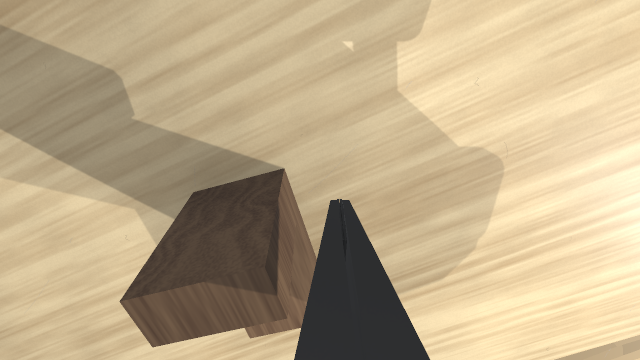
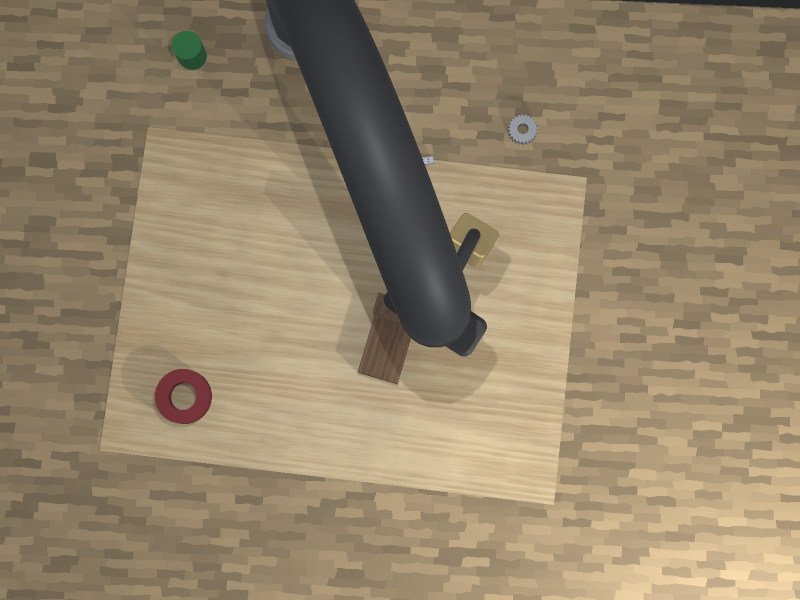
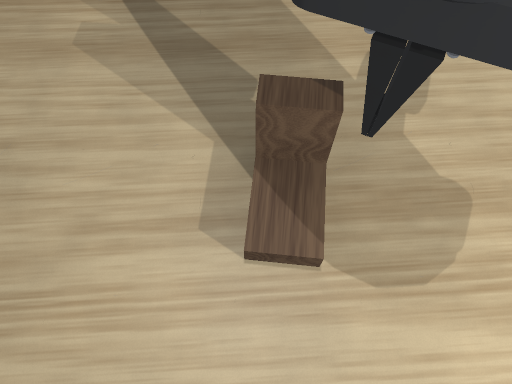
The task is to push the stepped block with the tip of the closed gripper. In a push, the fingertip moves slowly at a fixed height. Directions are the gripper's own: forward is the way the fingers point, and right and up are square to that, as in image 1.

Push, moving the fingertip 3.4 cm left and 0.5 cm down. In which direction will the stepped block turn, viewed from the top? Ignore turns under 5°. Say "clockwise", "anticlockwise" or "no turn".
anticlockwise

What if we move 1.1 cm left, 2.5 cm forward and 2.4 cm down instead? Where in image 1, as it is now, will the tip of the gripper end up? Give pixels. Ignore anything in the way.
(308, 227)

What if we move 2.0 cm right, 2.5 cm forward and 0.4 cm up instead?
(382, 176)

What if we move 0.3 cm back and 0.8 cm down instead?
(337, 237)
